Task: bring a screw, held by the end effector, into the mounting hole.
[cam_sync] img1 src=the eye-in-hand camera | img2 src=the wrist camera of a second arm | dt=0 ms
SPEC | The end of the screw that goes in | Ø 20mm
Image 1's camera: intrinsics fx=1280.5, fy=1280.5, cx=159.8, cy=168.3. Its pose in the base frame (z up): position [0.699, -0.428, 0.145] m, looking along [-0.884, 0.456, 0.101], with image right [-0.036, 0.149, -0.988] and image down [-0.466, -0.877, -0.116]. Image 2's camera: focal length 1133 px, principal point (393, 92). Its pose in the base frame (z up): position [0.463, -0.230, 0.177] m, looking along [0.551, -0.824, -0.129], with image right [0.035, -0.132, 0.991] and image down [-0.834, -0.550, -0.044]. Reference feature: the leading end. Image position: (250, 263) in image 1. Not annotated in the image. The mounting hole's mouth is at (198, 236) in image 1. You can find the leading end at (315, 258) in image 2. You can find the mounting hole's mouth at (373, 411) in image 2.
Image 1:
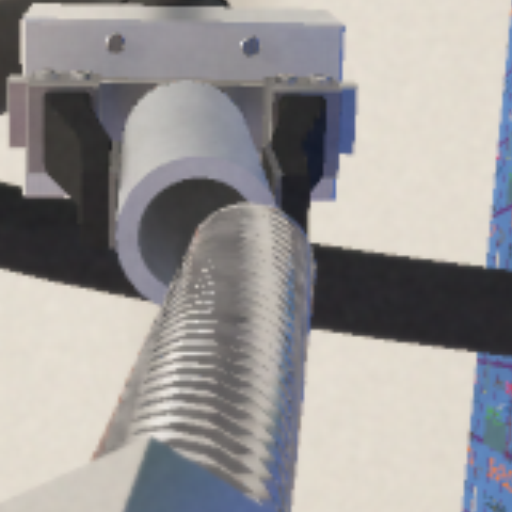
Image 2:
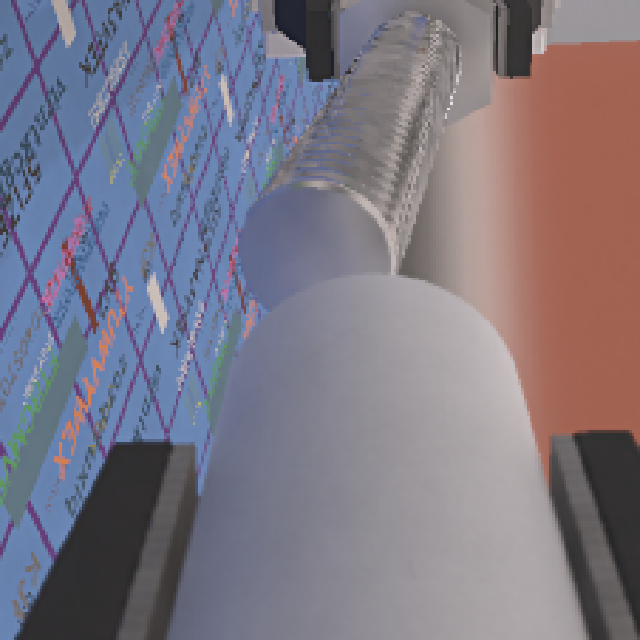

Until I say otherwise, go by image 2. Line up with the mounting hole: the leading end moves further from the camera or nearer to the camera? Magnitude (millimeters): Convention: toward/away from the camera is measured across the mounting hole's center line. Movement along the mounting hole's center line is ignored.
4.0 mm further
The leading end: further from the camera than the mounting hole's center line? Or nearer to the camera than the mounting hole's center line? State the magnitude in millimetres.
4.0 mm nearer
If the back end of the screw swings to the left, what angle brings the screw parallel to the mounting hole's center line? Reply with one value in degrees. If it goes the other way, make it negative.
9
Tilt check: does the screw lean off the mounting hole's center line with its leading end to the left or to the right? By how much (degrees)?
9° left
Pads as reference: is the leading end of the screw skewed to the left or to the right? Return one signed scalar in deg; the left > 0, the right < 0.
9
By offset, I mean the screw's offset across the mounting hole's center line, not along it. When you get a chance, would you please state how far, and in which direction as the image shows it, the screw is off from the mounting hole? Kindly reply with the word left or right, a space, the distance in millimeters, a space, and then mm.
left 6.8 mm
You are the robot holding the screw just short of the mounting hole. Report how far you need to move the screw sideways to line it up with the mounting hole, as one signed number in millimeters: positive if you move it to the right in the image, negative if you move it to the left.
+6.8 mm
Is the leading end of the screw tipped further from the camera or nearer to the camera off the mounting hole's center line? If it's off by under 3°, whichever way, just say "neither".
neither
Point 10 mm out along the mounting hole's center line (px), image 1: (201, 254)
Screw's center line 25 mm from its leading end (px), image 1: (235, 318)
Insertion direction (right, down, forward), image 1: [-0.01, -0.24, 0.97]
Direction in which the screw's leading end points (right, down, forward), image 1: [0.15, -0.23, 0.96]
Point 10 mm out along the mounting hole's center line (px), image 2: (372, 361)
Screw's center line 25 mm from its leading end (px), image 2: (351, 186)
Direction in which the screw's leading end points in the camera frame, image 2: [-0.13, 0.27, -0.95]
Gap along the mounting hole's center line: 27.2 mm
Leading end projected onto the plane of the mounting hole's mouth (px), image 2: (303, 371)
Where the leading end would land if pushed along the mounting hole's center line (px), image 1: (237, 213)
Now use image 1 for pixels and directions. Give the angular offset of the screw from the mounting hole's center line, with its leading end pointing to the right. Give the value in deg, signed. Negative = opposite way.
9
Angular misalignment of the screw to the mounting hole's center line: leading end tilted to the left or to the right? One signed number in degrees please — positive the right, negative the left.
9
